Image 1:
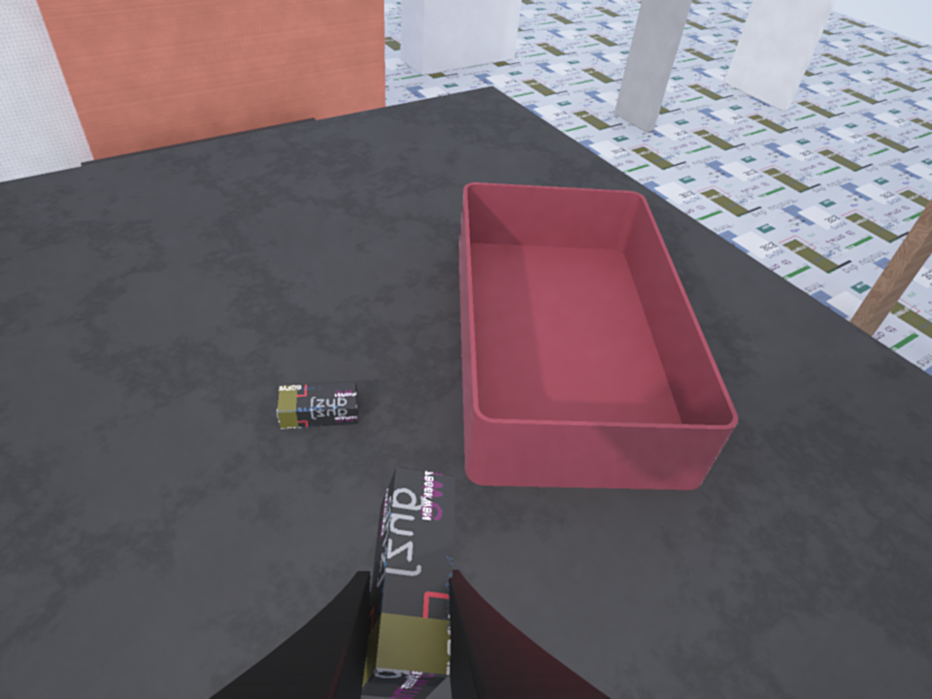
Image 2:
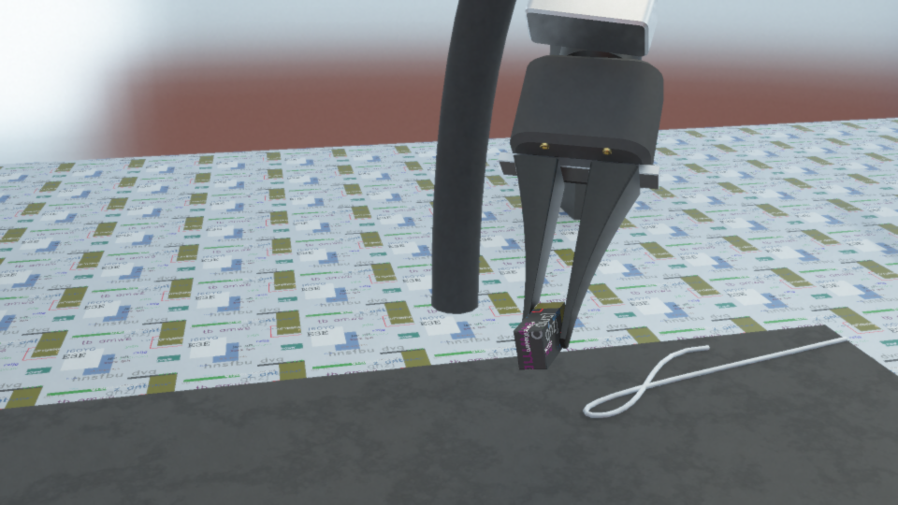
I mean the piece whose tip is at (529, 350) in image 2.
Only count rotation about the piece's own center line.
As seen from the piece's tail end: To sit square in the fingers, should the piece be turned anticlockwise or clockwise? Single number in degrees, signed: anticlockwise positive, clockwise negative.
12.1
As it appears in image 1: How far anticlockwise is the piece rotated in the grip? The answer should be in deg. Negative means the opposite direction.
-12.1
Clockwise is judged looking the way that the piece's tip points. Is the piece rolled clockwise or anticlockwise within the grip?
clockwise
